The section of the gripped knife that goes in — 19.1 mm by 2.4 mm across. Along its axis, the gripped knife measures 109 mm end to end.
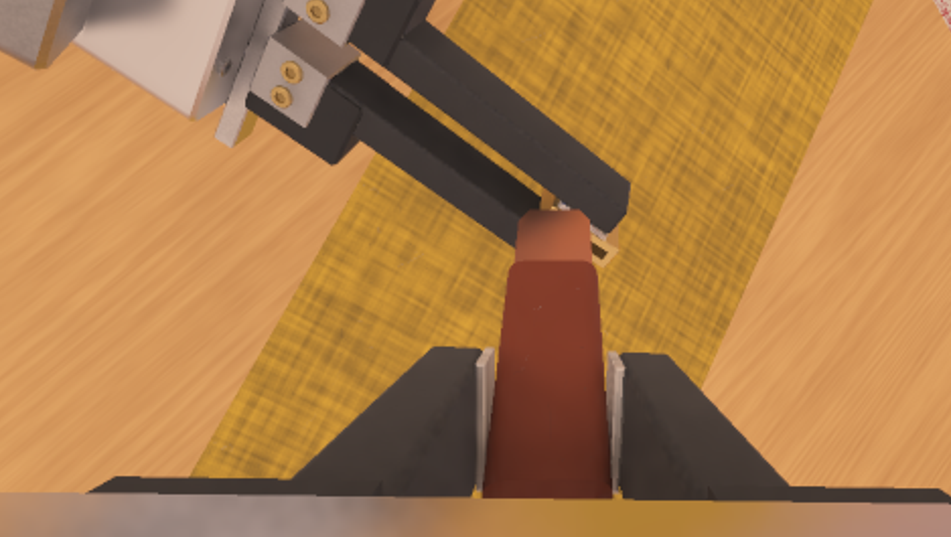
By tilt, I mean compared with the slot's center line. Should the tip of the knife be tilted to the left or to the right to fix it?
The tip should be tilted to the right.
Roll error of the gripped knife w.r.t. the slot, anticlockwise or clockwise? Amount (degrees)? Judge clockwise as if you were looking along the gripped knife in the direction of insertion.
Anticlockwise, 36 degrees
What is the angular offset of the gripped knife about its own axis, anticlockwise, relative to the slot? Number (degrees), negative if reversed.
36
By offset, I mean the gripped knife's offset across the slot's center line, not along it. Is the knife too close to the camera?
Yes.
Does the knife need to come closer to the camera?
No.
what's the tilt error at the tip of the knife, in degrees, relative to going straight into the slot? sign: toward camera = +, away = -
-4°
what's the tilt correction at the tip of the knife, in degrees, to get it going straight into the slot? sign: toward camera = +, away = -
+4°
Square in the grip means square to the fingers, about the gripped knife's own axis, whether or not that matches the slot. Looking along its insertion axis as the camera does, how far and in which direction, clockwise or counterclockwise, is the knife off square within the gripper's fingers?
It's 3° counterclockwise off square in the fingers.
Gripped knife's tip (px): (554, 211)
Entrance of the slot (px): (579, 239)
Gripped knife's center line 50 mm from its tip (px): (552, 310)
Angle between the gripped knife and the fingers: 27 degrees
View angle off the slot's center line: 31 degrees
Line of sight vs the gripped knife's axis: 25 degrees
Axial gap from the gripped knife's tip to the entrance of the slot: 12.9 mm
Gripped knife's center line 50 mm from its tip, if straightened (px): (545, 322)
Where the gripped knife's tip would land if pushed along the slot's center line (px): (556, 189)
